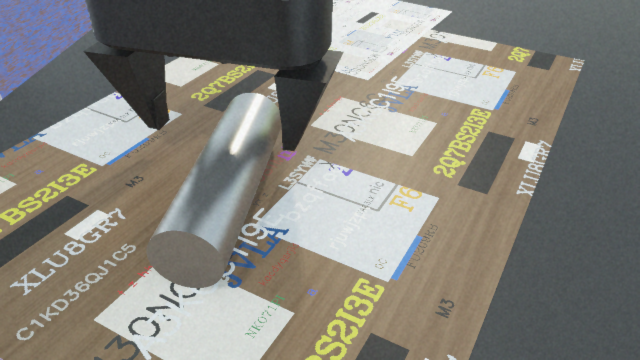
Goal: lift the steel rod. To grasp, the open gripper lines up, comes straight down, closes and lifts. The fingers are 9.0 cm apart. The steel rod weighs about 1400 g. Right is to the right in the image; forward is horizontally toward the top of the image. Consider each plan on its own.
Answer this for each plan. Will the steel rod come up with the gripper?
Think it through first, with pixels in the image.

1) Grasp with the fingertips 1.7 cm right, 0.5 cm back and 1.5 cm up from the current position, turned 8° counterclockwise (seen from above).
Open fingertips: (181, 114) and (313, 124)
Their height above the table: 3.3 cm
Way in: clear.
The fingers overlap it by 0.7 cm from their tips.
They meet a corner or a slope.
That's too steep for friction to hold.
Answer: No.

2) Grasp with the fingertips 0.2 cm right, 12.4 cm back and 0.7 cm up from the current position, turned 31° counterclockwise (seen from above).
Open fingertips: (94, 273) and (278, 238)
Their height above the table: 2.5 cm
Way in: clear.
The fingers overlap it by 1.6 cm from their tips.
They meet a corner or a slope.
That's too steep for friction to hold.
Answer: No.
